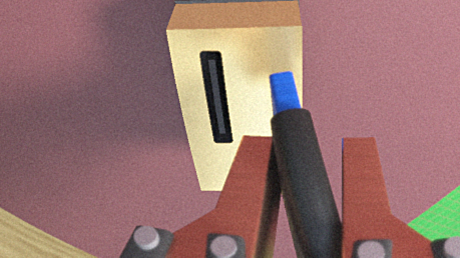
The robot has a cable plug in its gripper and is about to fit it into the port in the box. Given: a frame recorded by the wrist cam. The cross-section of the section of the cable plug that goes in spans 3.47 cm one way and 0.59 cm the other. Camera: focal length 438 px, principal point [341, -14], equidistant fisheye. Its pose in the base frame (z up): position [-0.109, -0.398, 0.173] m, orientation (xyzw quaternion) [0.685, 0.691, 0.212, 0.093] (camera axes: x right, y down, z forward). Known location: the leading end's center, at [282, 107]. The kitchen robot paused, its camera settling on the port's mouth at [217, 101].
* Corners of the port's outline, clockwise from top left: [198, 50], [221, 50], [233, 143], [214, 143]
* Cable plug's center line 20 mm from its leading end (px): [298, 174]
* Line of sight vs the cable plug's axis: 60°
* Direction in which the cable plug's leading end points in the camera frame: [-0.26, -0.69, 0.68]
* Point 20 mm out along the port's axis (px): [212, 150]
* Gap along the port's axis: 7.7 mm
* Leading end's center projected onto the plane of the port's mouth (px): [281, 90]
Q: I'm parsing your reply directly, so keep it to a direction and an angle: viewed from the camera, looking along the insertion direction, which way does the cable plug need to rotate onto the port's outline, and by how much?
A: clockwise 2°
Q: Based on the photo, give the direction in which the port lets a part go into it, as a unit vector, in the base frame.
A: [0.00, 0.00, -1.00]
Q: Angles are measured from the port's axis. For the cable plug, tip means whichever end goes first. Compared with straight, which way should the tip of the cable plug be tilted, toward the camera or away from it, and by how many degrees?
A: Away from the camera, 19°
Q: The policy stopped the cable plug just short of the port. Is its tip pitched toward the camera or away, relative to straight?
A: Its tip is pitched toward the camera.
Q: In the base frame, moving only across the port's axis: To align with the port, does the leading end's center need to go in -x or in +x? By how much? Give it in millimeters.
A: 3.2 mm +x
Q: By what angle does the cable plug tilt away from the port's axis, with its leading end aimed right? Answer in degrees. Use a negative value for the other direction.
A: -9
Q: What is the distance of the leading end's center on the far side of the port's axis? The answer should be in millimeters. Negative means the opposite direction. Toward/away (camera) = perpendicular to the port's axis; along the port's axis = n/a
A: -4.9
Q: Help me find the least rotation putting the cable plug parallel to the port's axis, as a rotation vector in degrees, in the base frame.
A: [7, -19, 0]
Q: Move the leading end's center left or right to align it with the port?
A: Left
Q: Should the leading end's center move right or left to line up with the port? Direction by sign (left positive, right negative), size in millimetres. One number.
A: 18.4
